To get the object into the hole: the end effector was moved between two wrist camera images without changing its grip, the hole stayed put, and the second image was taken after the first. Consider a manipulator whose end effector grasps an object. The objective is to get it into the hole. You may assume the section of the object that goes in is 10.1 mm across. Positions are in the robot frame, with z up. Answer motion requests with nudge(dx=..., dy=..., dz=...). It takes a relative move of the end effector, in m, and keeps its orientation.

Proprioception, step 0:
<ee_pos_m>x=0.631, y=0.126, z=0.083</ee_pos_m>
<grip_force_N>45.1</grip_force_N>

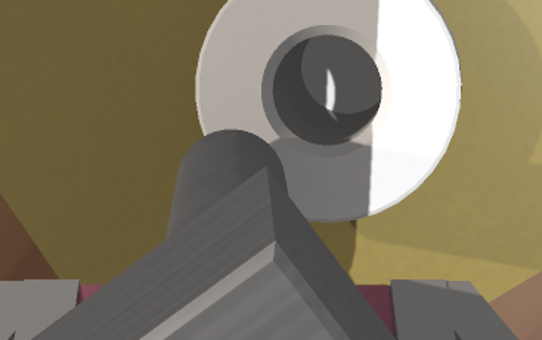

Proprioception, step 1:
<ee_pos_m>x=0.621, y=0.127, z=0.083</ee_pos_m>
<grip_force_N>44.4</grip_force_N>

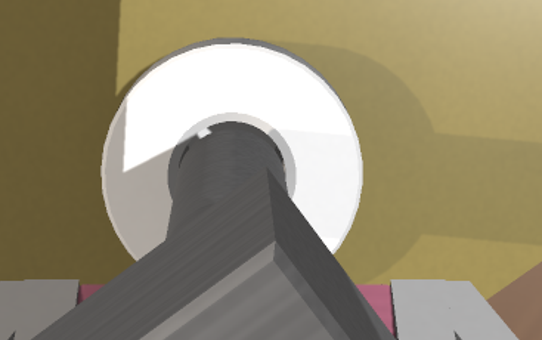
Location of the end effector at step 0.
x=0.631, y=0.126, z=0.083
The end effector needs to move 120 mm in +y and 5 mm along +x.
nudge(dx=0.005, dy=0.120, dz=0.000)
